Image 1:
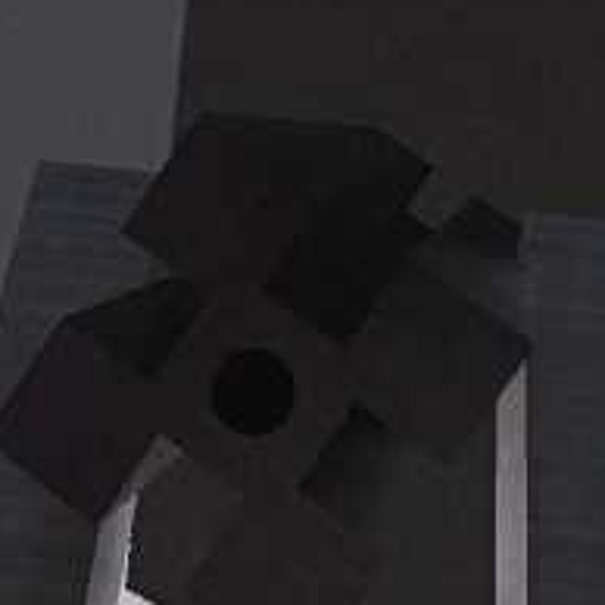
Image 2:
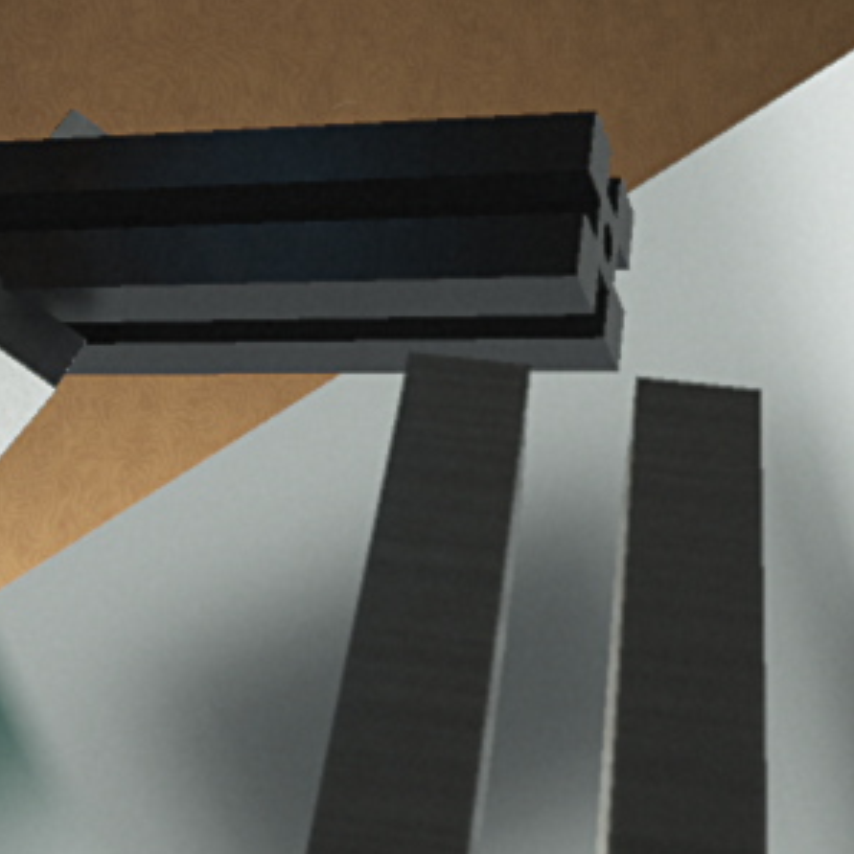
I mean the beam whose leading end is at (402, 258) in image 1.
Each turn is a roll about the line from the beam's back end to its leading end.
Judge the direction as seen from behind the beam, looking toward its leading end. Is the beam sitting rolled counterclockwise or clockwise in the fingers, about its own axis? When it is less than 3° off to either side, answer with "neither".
clockwise
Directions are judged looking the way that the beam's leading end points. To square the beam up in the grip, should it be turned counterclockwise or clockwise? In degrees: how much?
29° counterclockwise
